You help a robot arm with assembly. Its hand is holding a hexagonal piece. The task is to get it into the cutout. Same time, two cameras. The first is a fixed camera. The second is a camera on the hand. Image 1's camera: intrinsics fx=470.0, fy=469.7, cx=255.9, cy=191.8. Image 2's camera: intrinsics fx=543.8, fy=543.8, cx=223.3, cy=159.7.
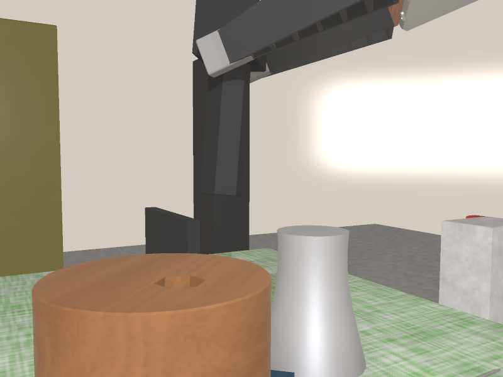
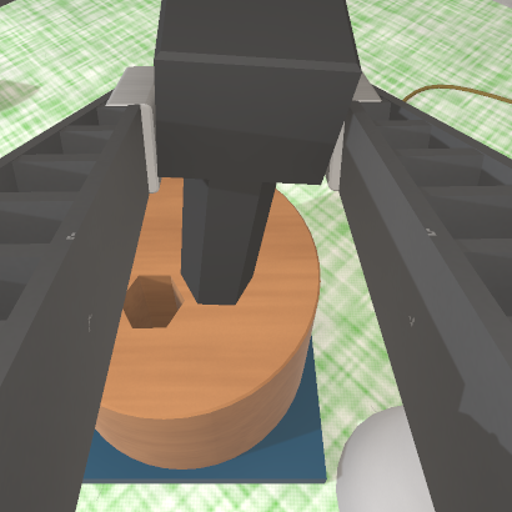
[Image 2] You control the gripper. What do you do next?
Swing the hexagonal piece's tail end 5° left and 4° farther from the camera, pivoting on its leading end. Shift the hexagonal piece 25.2 mm left and 19.3 mm farther from the camera. Then slide it straight in.
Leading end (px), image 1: (221, 195)
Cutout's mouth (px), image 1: (180, 281)
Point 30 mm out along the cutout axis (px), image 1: (179, 225)
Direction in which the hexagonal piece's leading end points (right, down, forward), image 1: [-0.07, 1.00, -0.02]
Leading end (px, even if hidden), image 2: (216, 275)
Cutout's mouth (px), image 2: (151, 300)
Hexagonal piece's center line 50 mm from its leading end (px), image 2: (229, 189)
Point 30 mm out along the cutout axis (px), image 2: (141, 263)
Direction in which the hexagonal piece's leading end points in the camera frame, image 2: [-0.08, 0.62, 0.78]
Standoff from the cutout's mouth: 43.9 mm
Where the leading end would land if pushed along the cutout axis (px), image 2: (220, 331)
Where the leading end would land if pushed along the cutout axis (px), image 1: (221, 270)

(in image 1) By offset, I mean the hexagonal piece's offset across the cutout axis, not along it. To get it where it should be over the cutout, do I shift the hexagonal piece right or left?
left

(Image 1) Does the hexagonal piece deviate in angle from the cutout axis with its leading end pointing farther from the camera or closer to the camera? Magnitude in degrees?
Closer, 5°

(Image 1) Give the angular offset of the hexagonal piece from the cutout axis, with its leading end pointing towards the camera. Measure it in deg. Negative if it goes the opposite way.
+5
